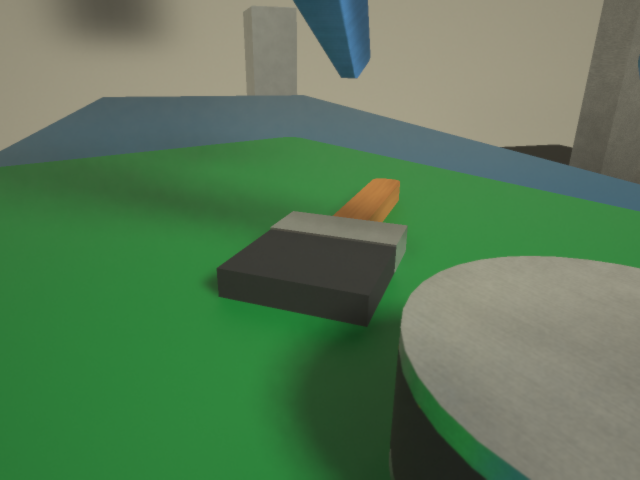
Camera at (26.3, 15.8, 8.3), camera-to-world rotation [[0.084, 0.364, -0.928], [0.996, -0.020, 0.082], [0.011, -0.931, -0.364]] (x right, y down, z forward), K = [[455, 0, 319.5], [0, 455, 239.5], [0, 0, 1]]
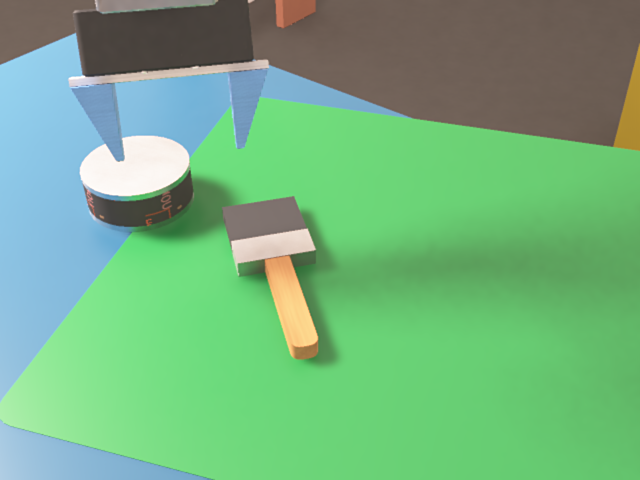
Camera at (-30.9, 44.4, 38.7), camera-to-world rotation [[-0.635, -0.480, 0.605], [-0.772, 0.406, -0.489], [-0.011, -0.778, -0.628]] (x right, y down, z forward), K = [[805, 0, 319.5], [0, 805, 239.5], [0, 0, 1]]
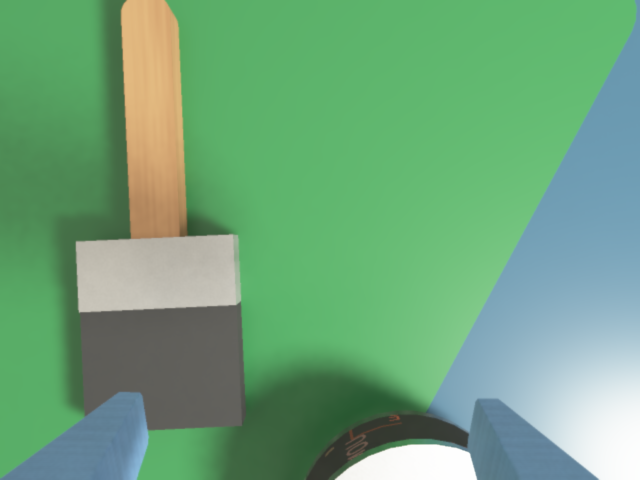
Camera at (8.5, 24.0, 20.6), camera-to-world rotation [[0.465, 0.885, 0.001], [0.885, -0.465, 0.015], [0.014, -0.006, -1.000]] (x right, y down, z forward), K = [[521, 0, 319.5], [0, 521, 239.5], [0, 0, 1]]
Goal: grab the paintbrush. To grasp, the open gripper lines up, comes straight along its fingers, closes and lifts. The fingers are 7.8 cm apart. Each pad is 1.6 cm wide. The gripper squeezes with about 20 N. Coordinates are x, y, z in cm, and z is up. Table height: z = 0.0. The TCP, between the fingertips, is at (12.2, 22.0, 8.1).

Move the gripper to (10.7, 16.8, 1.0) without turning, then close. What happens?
It's held firmly, and lifts cleanly.
